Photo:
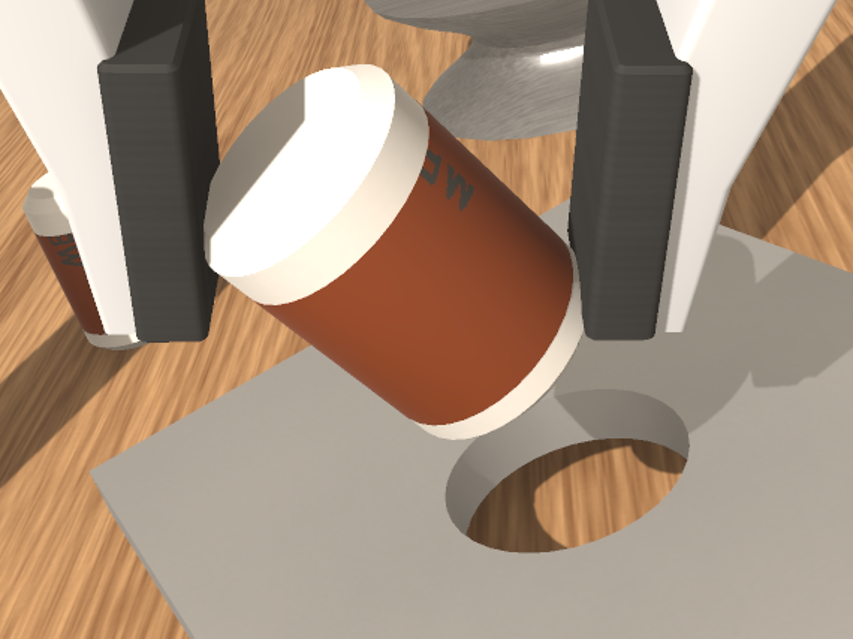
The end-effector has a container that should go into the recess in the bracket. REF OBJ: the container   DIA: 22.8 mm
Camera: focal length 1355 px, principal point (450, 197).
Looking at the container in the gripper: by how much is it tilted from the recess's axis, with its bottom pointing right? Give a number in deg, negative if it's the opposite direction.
24

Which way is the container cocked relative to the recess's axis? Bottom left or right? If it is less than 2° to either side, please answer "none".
right

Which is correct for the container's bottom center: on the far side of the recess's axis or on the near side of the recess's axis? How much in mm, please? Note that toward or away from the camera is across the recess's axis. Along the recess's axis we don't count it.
near side, 10.1 mm

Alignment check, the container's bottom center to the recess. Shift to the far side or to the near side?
far side

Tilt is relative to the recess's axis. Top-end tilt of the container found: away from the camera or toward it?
The top end is tilted 12° toward the camera.

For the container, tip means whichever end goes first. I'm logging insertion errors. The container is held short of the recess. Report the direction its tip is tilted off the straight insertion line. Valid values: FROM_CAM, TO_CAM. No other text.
FROM_CAM
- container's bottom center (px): (507, 346)
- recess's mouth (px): (565, 465)
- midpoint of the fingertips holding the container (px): (397, 283)
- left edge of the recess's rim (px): (446, 506)
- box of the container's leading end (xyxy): [434, 267, 584, 430]
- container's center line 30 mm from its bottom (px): (297, 167)
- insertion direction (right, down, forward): [0.31, 0.87, 0.39]
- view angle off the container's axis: 53°
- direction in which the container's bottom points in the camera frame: [0.63, 0.57, 0.52]
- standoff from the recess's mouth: 22.6 mm
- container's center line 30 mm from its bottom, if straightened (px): (410, 71)
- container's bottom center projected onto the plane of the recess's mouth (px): (569, 523)
